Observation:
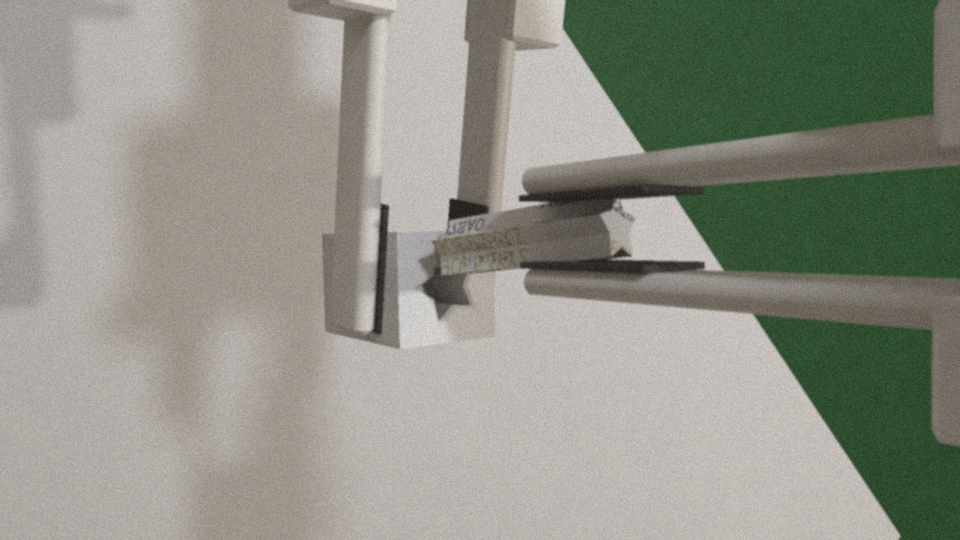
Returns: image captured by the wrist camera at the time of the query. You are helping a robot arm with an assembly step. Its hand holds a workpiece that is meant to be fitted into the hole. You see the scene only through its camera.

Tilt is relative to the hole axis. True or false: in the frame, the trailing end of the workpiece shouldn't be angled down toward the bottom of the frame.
False
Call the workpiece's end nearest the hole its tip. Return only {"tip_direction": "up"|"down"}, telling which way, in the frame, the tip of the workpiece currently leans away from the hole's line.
{"tip_direction": "down"}
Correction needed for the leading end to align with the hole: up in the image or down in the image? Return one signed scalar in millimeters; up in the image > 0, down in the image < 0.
-8.0
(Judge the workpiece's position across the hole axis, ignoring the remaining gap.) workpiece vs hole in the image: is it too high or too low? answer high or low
high
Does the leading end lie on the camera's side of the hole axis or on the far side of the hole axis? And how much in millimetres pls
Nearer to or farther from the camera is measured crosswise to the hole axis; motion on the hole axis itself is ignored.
camera's side, 3.6 mm
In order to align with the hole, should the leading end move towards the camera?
no
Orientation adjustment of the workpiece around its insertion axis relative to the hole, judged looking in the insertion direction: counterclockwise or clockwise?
counterclockwise
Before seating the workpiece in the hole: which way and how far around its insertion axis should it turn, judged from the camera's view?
counterclockwise 19.5°
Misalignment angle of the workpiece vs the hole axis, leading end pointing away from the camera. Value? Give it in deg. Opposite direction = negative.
-11.1
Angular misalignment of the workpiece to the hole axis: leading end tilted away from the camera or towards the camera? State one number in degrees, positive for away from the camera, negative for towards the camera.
-11.1
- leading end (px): (451, 250)
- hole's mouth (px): (448, 286)
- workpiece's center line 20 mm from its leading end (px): (525, 240)
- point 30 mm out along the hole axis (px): (538, 294)
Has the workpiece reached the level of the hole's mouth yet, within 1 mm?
no
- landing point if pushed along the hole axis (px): (437, 250)
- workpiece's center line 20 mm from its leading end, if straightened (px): (511, 251)
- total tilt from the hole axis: 13.0°
